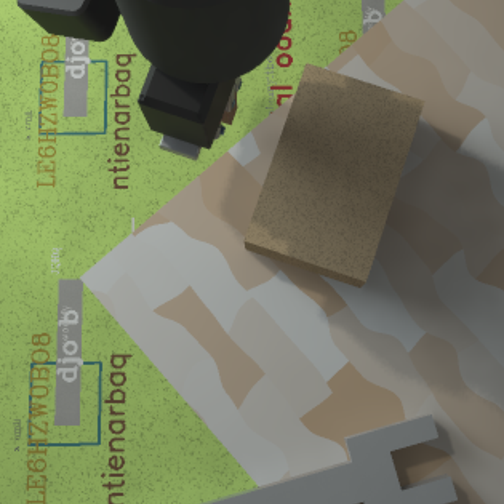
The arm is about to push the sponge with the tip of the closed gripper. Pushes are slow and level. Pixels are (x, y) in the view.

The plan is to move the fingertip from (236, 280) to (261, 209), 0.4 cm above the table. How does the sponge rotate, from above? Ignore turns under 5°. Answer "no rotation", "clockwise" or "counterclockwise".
clockwise
